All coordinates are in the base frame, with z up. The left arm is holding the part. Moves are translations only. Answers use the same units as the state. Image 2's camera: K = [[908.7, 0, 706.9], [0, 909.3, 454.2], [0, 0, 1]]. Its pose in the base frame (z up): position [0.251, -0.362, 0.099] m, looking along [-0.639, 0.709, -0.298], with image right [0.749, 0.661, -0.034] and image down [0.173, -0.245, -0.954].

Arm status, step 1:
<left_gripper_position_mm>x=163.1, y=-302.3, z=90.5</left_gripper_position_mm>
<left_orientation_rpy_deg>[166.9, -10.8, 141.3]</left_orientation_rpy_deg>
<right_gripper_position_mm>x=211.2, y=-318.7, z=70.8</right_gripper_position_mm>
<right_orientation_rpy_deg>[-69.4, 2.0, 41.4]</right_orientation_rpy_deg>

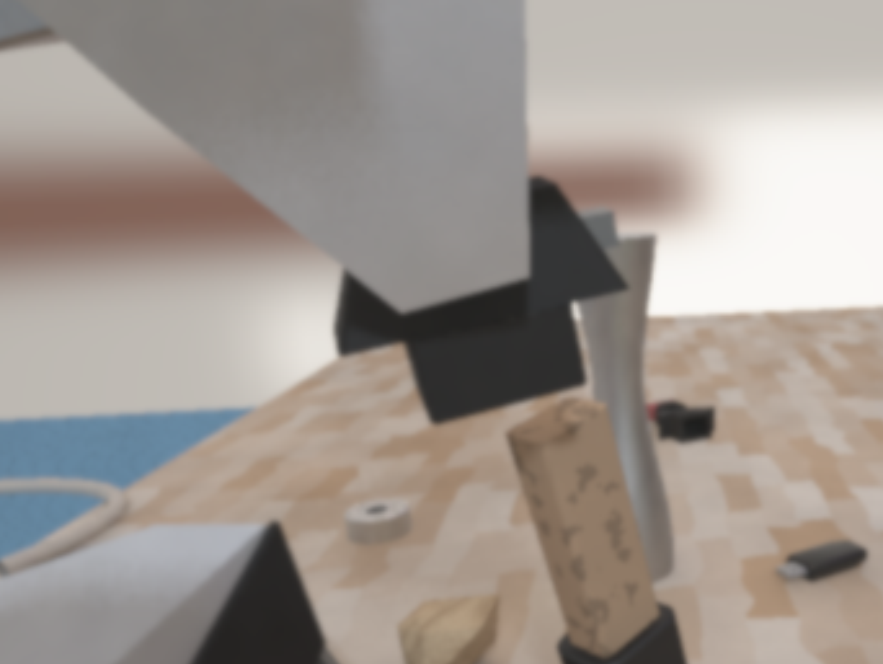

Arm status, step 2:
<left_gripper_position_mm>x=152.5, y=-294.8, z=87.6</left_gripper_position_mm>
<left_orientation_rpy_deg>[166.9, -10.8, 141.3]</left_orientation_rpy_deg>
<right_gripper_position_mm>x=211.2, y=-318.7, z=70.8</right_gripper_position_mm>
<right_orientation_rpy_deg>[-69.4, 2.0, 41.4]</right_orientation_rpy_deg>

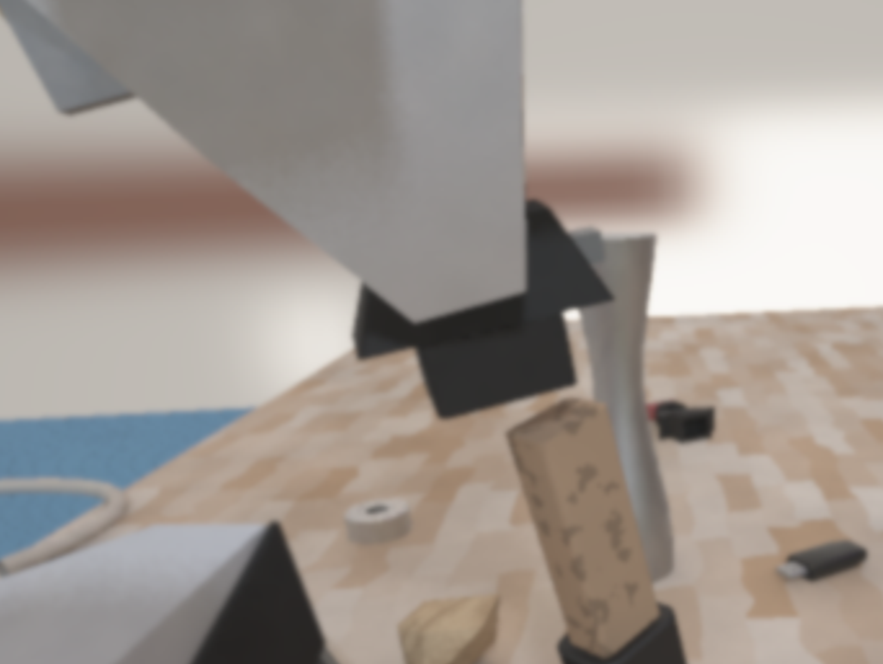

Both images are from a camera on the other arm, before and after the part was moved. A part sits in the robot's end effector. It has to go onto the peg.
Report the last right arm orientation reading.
[-69.4, 2.0, 41.4]

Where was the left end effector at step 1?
x=163.1, y=-302.3, z=90.5

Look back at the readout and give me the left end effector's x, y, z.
x=152.5, y=-294.8, z=87.6

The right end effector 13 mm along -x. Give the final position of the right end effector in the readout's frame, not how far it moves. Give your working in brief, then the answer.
Now at x=211.2, y=-318.7, z=70.8
Move by x=-13.0, y=0.0, z=0.0
x: 211.2 - 13.0 = 198.2
y: -318.7 + 0.0 = -318.7
z: 70.8 + 0.0 = 70.8
Final answer: x=198.2, y=-318.7, z=70.8
